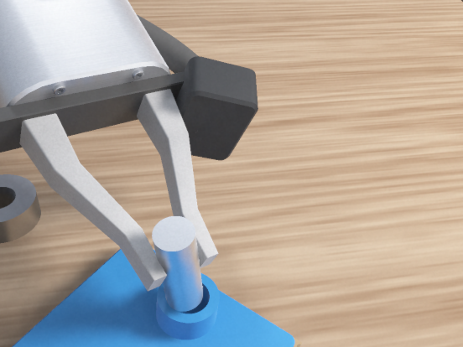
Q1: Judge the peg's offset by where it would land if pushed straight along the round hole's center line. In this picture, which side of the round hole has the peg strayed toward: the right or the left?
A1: It has strayed toward the left.

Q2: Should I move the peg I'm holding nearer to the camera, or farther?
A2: I should move it farther.

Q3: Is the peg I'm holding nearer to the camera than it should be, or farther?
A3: It's nearer than it should be.

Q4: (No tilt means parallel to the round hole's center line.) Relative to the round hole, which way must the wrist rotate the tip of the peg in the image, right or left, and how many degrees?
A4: Left, 8.0 degrees

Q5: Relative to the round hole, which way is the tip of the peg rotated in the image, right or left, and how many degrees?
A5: Right, 8.0 degrees

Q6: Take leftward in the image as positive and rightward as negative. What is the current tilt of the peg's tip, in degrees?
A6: -8.0°

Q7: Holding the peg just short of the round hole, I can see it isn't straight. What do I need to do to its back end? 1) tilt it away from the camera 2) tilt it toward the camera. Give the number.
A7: 1

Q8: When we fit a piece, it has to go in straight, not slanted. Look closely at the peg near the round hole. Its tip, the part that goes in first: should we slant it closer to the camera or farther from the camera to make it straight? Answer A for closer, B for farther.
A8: A

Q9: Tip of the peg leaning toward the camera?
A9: No
